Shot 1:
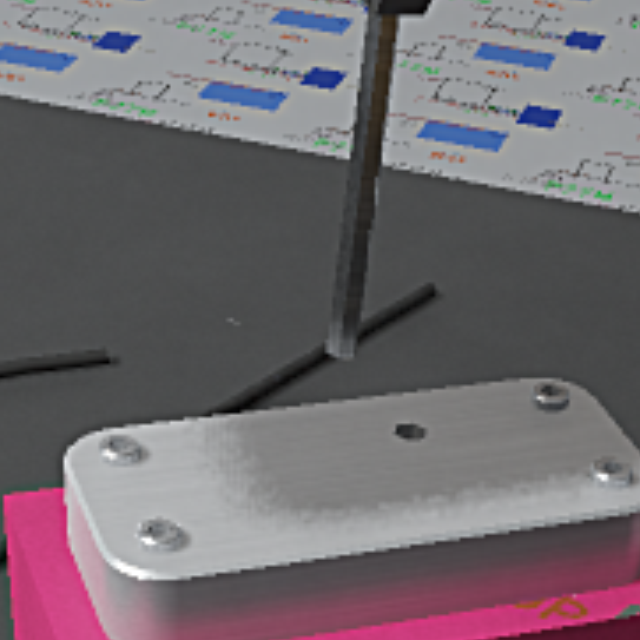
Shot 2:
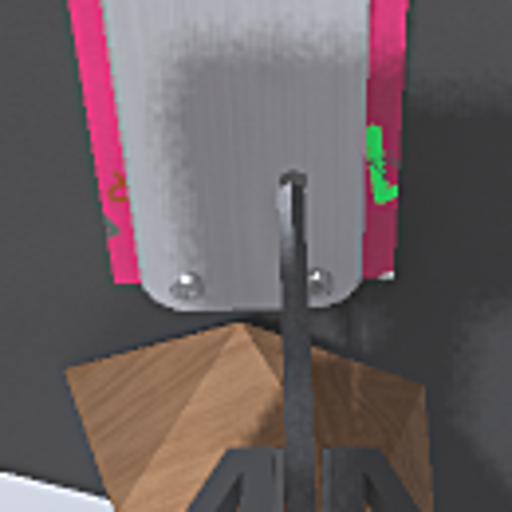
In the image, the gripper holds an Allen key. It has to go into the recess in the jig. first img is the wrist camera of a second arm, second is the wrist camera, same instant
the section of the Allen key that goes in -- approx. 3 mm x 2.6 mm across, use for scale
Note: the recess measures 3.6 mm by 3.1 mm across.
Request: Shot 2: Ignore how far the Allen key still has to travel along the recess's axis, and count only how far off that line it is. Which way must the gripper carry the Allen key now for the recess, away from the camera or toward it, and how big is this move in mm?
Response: Away from the camera, 8.1 mm.

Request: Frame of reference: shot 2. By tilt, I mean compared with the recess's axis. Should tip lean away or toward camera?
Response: away

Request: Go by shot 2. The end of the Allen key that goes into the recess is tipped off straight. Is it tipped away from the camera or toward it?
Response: toward
